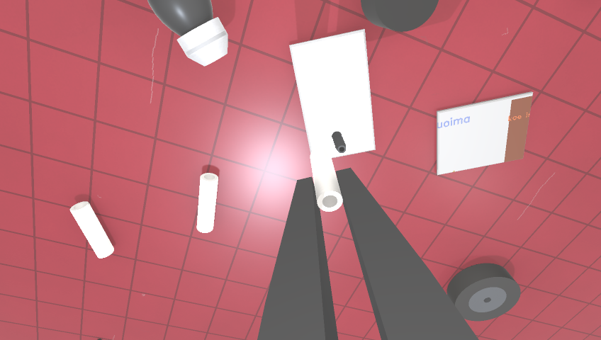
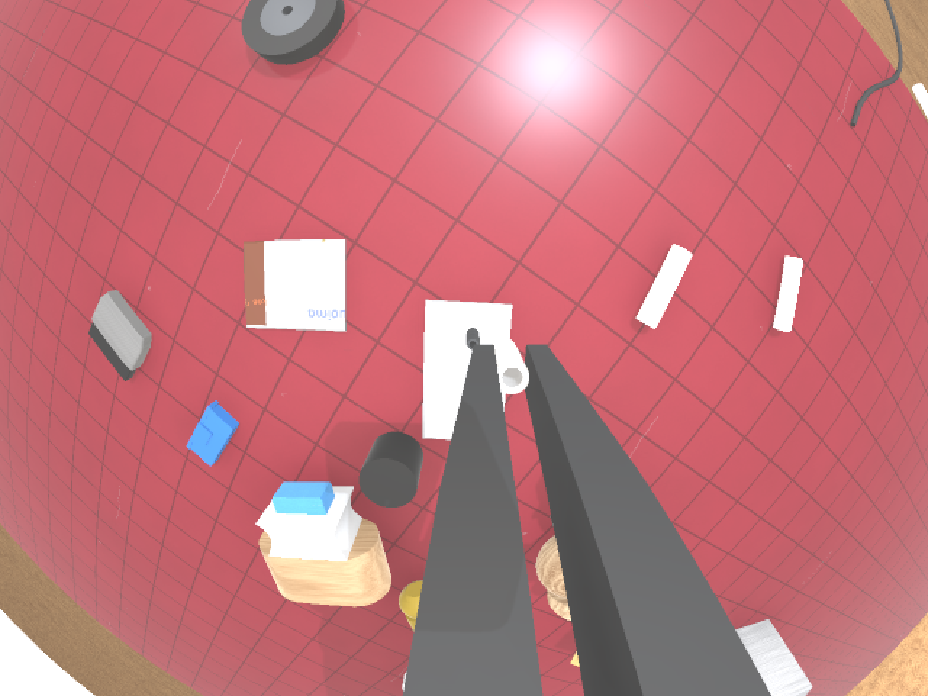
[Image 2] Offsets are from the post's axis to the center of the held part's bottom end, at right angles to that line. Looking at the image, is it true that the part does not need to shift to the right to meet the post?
Yes
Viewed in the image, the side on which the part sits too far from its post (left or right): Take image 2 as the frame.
Right
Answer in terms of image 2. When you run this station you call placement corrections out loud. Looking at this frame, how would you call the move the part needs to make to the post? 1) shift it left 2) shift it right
1
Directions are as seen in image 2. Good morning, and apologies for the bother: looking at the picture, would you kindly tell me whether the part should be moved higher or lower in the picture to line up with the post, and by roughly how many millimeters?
Higher, by 1.1 mm
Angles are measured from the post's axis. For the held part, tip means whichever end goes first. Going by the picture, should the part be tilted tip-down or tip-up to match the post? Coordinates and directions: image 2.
tip-up
